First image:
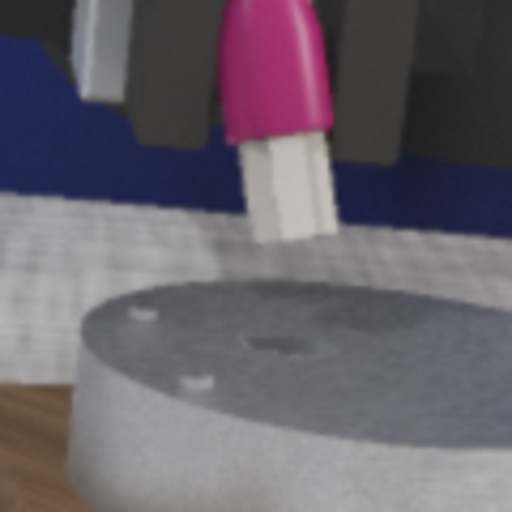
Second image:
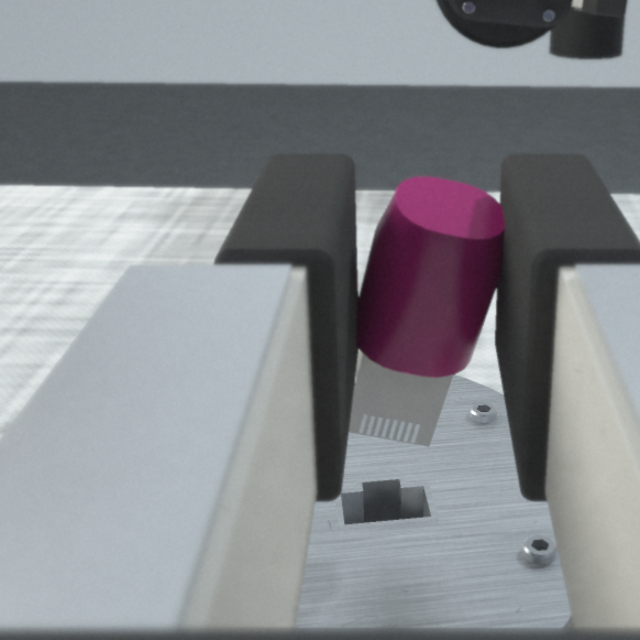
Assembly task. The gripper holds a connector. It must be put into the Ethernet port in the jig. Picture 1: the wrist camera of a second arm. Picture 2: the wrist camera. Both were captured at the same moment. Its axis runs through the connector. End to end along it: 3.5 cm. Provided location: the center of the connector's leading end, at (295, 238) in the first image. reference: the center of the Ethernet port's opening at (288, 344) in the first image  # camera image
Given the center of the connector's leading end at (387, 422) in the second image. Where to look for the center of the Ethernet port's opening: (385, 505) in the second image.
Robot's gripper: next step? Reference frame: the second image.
Swing the connector's back end 12° to the left and 14° further from the camera, pivoting on its tip. Twist it 8° anticlockwise, as seen from its back end. Shift the connector 2.5 mm further from the camera. Then push it straight in.
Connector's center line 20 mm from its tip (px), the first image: (275, 101)
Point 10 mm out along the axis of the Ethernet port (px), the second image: (384, 445)
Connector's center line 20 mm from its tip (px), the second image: (420, 308)
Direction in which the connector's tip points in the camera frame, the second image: [-0.22, 0.80, 0.56]
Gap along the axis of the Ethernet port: 15.3 mm
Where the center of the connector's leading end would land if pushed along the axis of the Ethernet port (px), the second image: (388, 515)
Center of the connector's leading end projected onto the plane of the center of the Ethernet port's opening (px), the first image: (282, 339)
